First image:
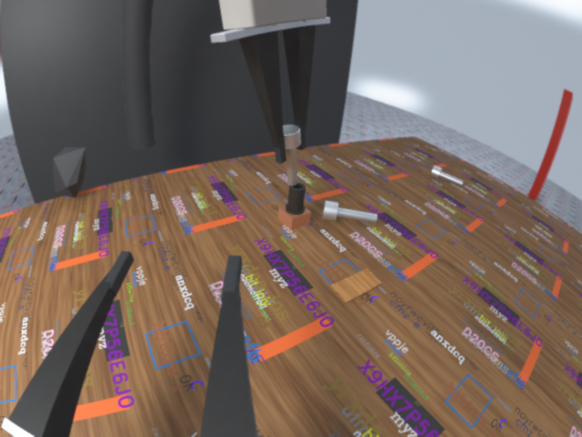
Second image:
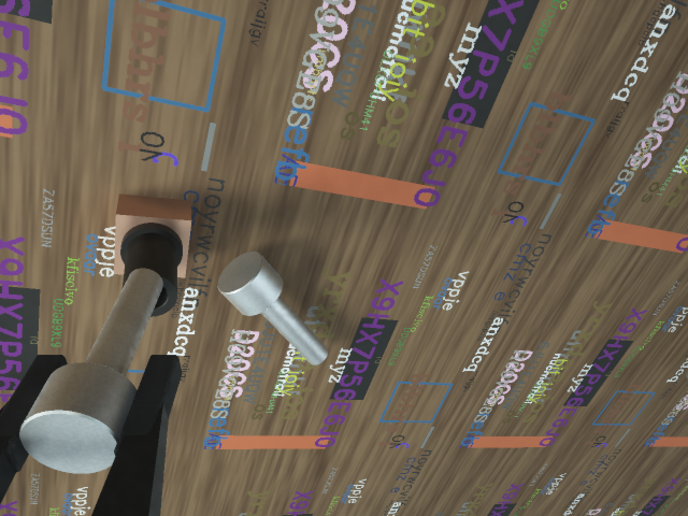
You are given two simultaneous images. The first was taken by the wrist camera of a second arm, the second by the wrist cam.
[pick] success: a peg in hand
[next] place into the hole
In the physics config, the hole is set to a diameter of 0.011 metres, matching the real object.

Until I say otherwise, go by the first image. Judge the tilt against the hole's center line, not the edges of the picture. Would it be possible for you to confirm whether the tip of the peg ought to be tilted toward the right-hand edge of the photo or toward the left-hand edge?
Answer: It ought to be tilted toward the left-hand edge.
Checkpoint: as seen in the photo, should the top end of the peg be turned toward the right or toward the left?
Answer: right
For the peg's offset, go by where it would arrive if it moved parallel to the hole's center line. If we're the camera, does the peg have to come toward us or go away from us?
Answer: toward us
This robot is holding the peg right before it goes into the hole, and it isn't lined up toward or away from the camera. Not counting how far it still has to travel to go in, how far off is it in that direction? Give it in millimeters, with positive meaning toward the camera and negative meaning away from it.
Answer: -4 mm
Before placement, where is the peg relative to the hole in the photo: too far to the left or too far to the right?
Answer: It's too far to the left.
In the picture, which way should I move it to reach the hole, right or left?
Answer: right
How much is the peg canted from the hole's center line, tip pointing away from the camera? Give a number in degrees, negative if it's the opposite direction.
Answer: +10
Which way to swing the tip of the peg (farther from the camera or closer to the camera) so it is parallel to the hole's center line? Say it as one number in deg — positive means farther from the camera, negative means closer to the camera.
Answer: -10
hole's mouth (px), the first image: [297, 186]
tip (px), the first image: [292, 182]
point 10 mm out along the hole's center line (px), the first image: [298, 177]
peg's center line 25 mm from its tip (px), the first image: [291, 162]
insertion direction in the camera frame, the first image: [-0.08, 0.83, 0.55]
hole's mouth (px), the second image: [149, 296]
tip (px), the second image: [146, 282]
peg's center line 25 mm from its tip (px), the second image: [121, 335]
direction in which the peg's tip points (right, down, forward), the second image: [-0.02, -0.56, 0.83]
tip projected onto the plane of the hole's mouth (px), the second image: [146, 279]
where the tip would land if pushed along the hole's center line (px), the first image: [292, 183]
